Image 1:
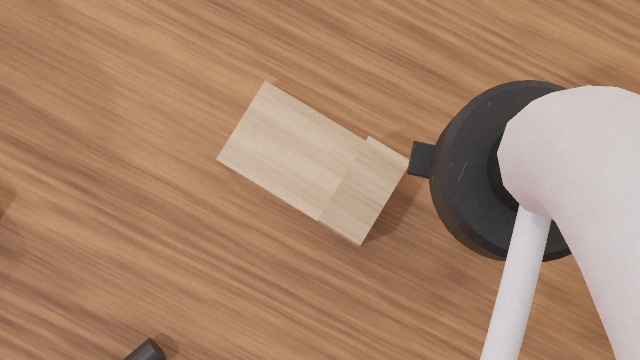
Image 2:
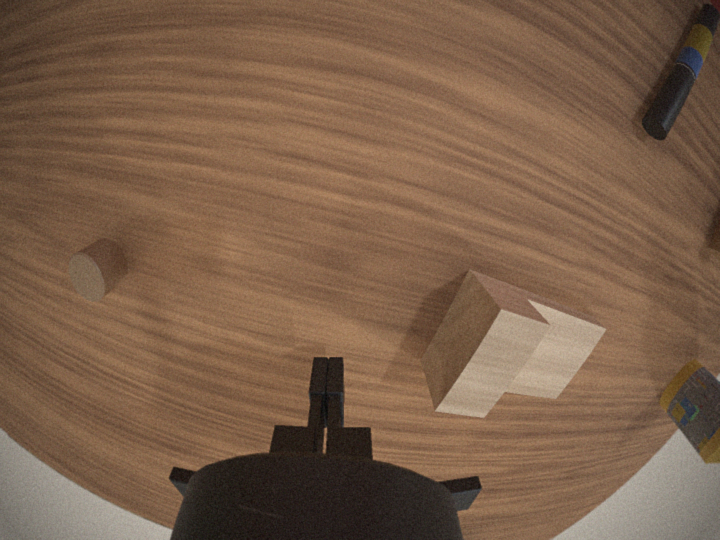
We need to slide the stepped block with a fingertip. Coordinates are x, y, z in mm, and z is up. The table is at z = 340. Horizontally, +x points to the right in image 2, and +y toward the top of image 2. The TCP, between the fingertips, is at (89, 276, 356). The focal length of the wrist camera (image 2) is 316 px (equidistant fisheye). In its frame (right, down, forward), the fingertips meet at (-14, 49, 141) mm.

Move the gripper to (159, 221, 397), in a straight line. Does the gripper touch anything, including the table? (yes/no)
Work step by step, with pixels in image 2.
Path of the gripper's tip: (329, 375) to (471, 494)
Height above the table: 16 mm to 57 mm
Nothing is in the way.
Answer: no

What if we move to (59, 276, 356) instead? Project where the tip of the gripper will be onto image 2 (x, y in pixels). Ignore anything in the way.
(266, 373)

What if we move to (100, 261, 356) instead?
(354, 396)

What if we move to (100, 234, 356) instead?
(354, 429)

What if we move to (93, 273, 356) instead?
(339, 379)

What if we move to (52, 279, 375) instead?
(241, 398)
